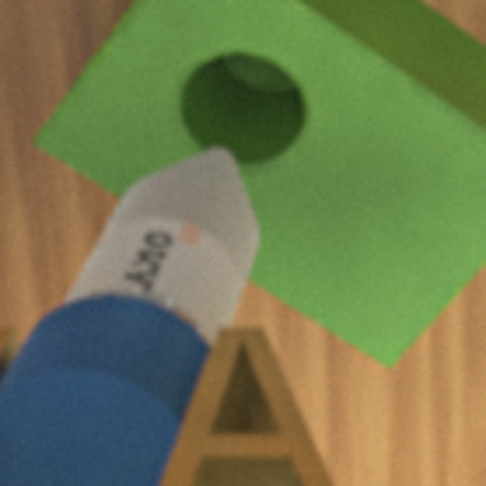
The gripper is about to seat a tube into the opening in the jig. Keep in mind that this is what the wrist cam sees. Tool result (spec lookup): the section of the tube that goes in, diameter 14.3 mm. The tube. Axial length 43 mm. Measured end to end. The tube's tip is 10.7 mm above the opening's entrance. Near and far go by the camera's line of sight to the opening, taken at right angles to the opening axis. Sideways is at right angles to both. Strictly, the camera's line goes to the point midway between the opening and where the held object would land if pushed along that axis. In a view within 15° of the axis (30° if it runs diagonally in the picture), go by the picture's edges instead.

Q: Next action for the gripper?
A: It's lined up and straight, so guide it straight in.
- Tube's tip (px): (217, 162)
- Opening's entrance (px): (241, 113)
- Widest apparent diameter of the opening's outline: 128 px
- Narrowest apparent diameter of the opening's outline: 110 px
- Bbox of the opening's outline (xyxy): [177, 56, 304, 168]
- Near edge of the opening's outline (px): (263, 61)
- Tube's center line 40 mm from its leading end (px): (97, 430)
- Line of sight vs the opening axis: 32°
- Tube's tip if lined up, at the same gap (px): (219, 162)
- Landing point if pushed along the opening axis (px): (239, 113)
